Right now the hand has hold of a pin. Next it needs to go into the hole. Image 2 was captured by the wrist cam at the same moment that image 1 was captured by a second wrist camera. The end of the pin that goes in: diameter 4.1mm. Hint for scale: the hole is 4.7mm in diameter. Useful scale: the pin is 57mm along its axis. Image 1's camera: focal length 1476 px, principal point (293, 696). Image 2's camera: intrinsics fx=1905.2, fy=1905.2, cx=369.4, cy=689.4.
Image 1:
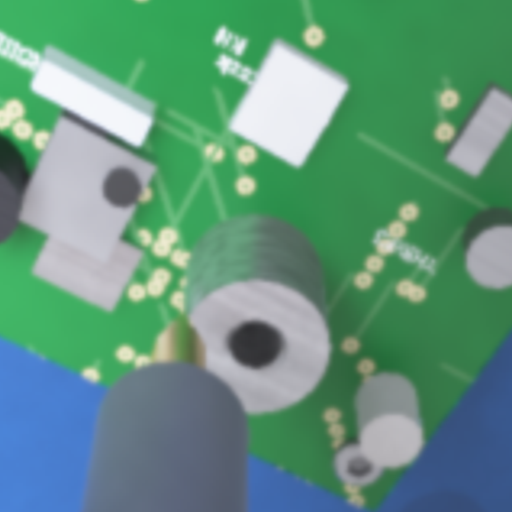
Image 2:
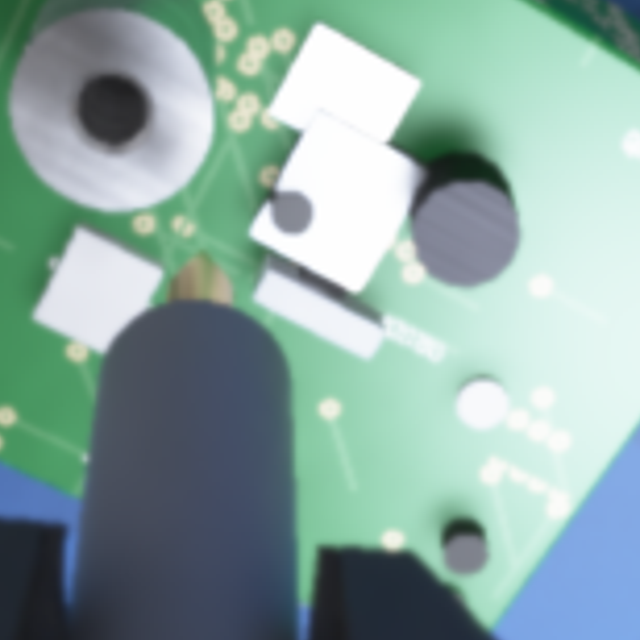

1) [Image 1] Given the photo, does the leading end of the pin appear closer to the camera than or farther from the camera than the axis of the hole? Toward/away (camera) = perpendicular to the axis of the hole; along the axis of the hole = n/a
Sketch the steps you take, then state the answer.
Image 1: leading end at (183, 315), hole at (255, 349)
Image 2: leading end at (202, 252), hole at (111, 112)
Let g be the gap along the axis, d the offset away from image 1's camera, and s the offset to the right in image 1
s ≈ -6.1 mm
In image 1 it looks -2.7 mm out along the axis: 0.51 g + 0.86 d + 0.04 s = -2.7
In image 2 it looks 6.7 mm out along the axis: 0.31 g - 0.91 d + 0.26 s = 6.7
Solving: g = 6.7 mm, d = -6.8 mm
So: closer
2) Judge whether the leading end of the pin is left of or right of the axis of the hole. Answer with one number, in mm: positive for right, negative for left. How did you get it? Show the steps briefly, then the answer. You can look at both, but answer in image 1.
Leading end at (183, 315), hole at (255, 349)
Gap along the axis ≈ 6.6 mm
Pushed straight in, it lands at (185, 275)
Its miss has a component of 70.7 px left
Scale that way ≈ 11.54 px/mm
Offset = 70.7 / 11.54 = 6.1 mm
So: -6.1
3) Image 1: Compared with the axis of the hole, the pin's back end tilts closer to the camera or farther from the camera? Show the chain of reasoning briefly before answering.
If it were straight, the pin would be seen about 29° from end-on
It's seen about 26° from end-on
Its back end leans 29 - 26 = 3° closer to the camera, so its leading end points farther from the camera
So: closer
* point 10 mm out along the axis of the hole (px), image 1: (256, 411)
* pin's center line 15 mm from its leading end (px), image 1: (174, 408)
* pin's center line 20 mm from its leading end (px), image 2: (195, 403)
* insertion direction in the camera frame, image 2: [-0.03, -0.56, 0.83]
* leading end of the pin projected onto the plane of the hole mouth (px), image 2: (206, 216)
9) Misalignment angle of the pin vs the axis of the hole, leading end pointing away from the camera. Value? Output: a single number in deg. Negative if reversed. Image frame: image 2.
-3
